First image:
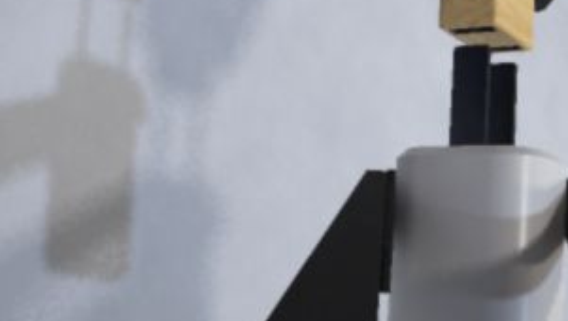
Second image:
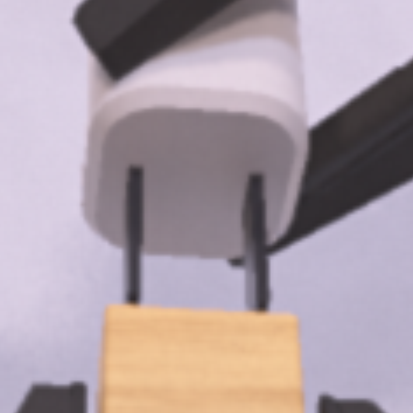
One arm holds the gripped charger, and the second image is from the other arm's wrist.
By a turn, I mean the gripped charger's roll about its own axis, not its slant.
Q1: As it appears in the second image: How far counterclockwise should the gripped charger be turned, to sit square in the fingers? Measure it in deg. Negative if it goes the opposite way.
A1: 29
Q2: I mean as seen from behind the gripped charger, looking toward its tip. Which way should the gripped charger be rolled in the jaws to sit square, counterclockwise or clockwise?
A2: clockwise
